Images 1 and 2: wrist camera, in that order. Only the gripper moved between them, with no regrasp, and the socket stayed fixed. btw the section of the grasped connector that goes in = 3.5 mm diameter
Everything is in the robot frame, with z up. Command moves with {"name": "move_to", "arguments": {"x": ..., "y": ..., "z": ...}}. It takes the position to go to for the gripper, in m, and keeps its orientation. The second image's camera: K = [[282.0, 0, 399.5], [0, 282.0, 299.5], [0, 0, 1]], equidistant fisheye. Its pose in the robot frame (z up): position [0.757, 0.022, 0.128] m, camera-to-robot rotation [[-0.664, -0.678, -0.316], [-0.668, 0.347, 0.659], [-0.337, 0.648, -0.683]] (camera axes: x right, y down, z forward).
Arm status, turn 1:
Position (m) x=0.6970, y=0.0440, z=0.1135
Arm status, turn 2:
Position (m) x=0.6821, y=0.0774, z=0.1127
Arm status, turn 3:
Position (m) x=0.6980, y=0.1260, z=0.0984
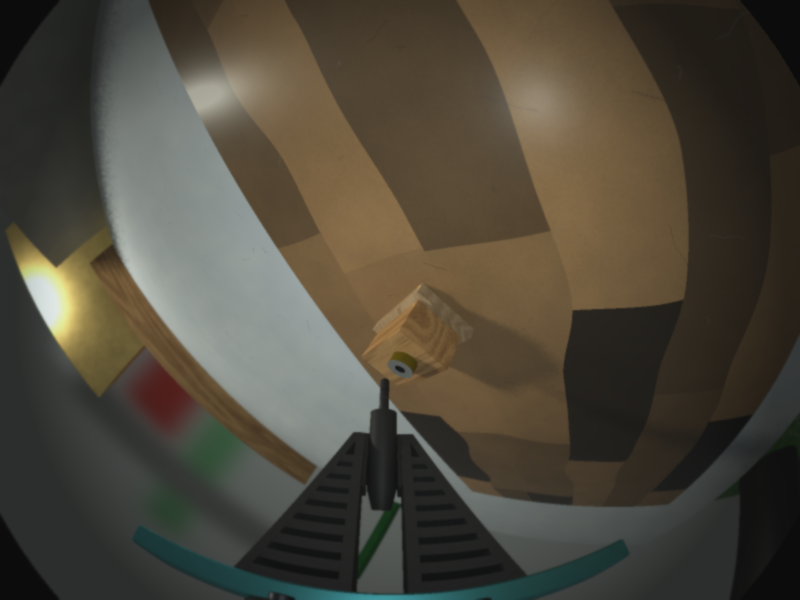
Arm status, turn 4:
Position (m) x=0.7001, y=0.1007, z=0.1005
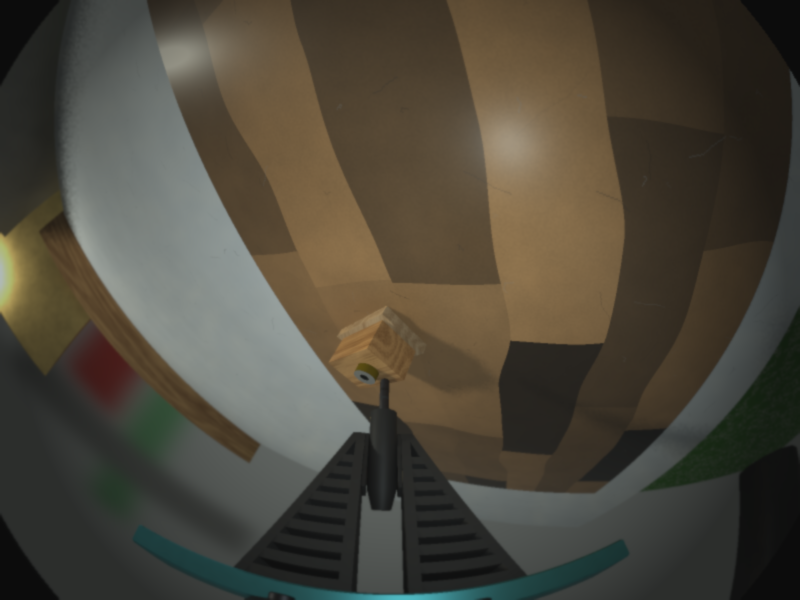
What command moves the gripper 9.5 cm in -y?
{"name": "move_to", "arguments": {"x": 0.7001, "y": 0.0057, "z": 0.1005}}
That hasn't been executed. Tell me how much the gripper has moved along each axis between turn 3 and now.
x=0.0021, y=-0.0253, z=0.0021
